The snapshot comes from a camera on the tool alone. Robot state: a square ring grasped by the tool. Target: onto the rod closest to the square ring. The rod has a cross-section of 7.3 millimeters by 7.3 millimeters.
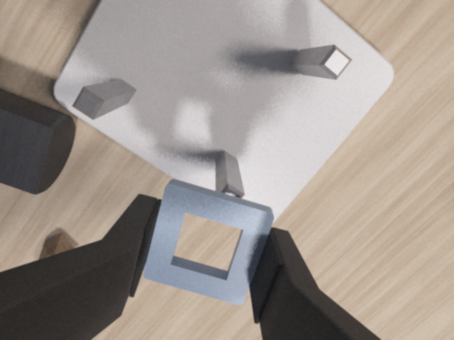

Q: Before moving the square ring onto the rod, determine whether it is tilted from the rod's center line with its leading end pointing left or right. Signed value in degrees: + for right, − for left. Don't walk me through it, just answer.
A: 4

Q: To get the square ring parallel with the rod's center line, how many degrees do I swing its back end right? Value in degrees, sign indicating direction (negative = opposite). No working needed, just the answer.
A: 4

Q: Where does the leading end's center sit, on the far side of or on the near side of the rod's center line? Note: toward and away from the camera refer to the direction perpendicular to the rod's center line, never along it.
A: Far side

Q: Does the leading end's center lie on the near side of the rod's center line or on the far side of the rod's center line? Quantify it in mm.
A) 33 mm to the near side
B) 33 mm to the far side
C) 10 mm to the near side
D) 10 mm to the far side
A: D

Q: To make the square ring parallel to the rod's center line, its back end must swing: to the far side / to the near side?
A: Far side

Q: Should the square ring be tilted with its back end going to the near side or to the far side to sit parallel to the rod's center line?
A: Far side

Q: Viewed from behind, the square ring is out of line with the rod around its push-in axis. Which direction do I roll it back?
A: Clockwise

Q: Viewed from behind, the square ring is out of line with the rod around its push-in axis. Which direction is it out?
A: Counterclockwise
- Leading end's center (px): (208, 239)
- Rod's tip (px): (230, 198)
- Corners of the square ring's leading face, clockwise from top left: (170, 177), (274, 207), (242, 295), (146, 268)
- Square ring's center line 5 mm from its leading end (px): (206, 246)
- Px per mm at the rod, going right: 3.0
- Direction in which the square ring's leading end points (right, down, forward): [0.05, -0.27, 0.96]
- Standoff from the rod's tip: 9 mm
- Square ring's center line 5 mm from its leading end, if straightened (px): (207, 247)
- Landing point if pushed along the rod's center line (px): (208, 225)
